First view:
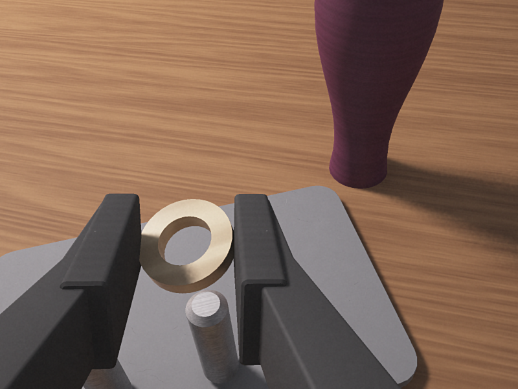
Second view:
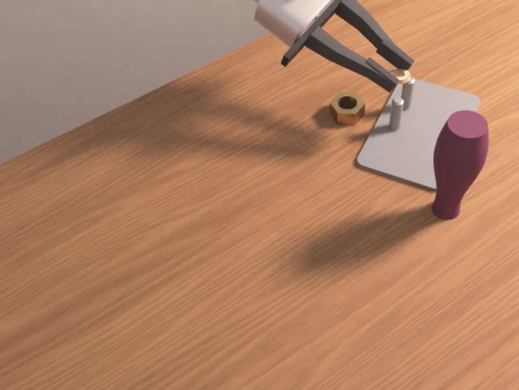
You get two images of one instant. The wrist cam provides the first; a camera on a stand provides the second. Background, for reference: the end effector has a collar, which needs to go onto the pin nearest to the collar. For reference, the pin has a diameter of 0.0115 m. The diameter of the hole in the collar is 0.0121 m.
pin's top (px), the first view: [205, 304]
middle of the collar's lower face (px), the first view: [190, 249]
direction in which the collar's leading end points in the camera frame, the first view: [0.18, 0.55, 0.82]
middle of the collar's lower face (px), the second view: [398, 78]
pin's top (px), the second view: [398, 99]
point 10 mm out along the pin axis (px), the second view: [399, 92]
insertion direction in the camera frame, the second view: [0.07, 0.63, 0.78]
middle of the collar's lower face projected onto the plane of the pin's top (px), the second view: [395, 99]
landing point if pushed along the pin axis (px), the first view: [205, 311]

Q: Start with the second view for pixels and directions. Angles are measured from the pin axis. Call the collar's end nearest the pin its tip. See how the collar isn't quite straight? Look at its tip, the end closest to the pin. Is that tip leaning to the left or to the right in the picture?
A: Right

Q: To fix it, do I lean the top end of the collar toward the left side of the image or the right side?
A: Right side

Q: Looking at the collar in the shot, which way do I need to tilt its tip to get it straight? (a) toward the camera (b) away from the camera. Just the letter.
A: b

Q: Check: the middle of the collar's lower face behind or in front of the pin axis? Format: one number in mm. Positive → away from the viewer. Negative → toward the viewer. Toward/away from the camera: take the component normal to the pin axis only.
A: 1.0

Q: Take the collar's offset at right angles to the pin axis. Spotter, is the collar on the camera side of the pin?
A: No

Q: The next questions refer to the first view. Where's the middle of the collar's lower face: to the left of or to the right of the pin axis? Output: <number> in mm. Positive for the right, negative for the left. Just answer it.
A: -0.5
